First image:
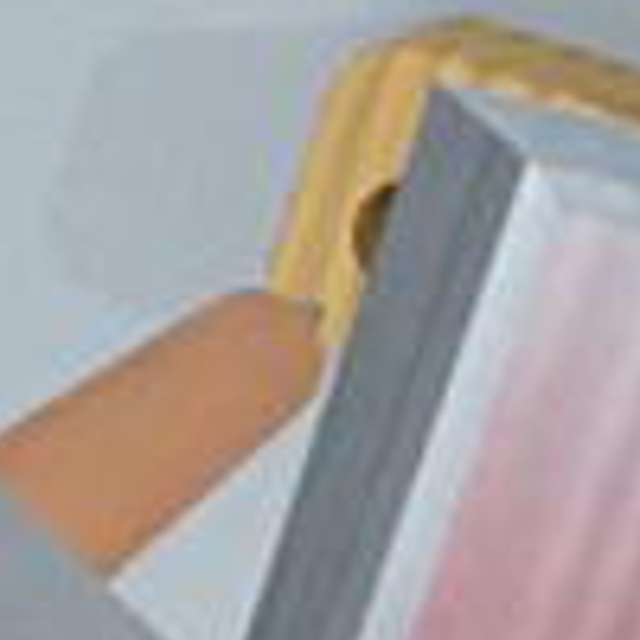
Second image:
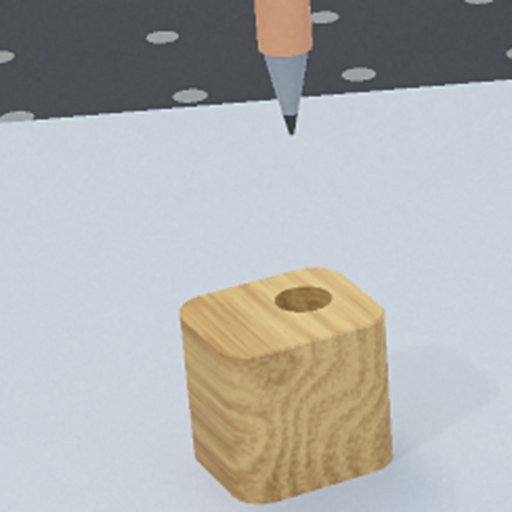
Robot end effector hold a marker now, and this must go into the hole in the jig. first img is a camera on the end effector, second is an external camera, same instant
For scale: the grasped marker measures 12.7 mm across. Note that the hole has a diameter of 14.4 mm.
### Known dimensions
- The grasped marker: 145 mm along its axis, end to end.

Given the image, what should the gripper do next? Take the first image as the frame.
It's lined up and straight, so slide it straight in.
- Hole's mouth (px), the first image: (413, 239)
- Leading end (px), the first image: (316, 311)
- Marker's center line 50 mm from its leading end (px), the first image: (154, 432)
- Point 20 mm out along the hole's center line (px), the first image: (373, 270)
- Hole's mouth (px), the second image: (303, 299)
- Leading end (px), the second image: (291, 134)
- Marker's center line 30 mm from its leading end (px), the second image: (282, 12)
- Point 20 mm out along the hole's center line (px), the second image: (297, 224)
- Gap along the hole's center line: 43 mm
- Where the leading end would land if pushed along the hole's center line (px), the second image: (304, 298)
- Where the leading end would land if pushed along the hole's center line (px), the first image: (411, 238)
